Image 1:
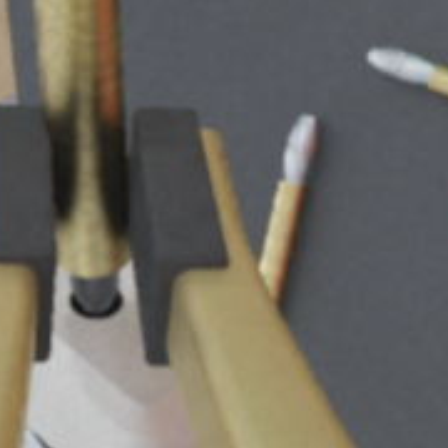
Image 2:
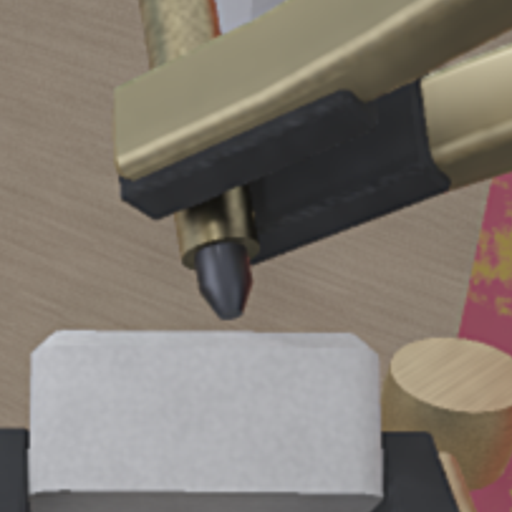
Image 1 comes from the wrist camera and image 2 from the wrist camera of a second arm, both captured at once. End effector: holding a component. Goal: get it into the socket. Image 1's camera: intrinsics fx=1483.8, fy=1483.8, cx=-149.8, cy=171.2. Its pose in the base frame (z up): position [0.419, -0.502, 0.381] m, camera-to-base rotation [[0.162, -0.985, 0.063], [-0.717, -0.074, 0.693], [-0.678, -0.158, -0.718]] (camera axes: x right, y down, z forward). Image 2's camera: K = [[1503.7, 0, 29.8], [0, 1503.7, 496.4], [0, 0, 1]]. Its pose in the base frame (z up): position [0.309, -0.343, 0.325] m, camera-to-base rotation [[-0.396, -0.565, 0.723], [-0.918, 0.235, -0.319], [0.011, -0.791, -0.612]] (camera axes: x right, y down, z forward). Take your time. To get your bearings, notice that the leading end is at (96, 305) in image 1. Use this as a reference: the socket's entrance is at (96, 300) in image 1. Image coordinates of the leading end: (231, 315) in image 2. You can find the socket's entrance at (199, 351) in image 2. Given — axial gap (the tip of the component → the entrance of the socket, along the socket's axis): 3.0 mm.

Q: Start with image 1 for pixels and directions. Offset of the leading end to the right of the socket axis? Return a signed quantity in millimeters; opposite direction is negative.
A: 0.0
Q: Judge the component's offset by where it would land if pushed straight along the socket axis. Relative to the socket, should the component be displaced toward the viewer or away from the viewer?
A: Away from the viewer
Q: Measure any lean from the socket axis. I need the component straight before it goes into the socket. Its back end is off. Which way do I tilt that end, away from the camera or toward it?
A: Toward the camera.
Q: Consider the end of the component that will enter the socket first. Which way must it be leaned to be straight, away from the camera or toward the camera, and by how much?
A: Away from the camera, 9°
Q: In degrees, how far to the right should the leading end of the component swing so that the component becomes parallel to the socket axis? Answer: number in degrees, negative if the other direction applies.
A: -2
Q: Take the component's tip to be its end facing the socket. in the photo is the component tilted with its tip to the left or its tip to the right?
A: right
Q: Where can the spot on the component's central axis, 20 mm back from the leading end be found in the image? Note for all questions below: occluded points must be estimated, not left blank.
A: (85, 143)
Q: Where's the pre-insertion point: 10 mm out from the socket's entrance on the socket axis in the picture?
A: (95, 232)
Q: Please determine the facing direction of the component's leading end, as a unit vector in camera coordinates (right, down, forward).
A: [0.14, 0.85, 0.51]
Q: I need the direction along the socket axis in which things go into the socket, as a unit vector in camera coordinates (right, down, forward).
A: [0.12, 0.76, 0.64]
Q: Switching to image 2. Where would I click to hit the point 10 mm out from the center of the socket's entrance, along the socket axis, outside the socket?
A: (199, 256)
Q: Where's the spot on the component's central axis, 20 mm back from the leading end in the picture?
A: (199, 134)
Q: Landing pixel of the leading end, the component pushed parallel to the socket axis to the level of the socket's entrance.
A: (231, 345)
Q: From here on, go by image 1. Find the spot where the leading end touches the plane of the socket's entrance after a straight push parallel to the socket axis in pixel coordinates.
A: (96, 325)
